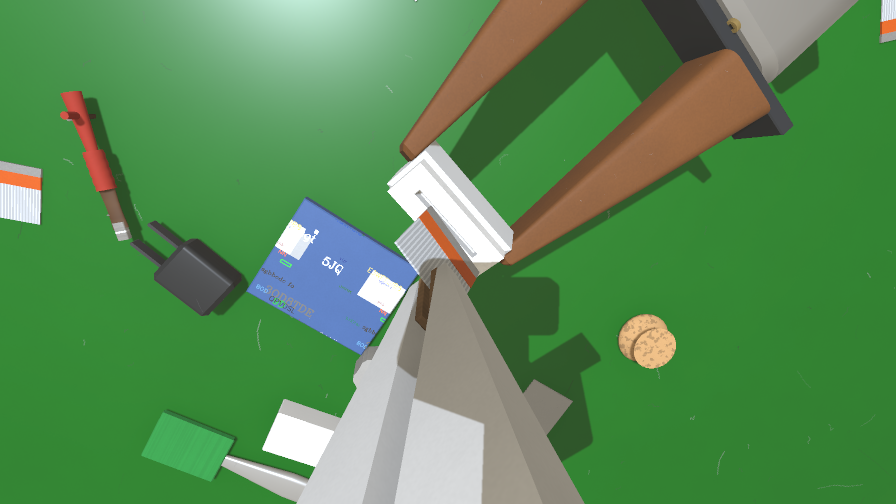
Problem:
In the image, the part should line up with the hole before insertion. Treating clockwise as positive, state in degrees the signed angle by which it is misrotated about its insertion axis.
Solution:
+4°
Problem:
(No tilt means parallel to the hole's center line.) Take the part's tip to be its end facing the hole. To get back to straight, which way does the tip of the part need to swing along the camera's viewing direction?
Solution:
Away from the camera
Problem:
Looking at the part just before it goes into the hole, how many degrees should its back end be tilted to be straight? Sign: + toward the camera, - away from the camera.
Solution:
+5°
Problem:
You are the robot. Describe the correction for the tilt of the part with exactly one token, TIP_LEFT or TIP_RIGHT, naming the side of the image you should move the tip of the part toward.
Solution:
TIP_LEFT
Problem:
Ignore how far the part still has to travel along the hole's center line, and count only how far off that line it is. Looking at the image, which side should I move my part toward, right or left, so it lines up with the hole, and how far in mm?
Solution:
Left, 4.2 mm
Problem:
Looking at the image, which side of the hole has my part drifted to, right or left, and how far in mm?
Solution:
Right, 4.2 mm
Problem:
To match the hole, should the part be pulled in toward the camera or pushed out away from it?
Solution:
Pulled in
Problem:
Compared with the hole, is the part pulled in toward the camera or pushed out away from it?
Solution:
Pushed out
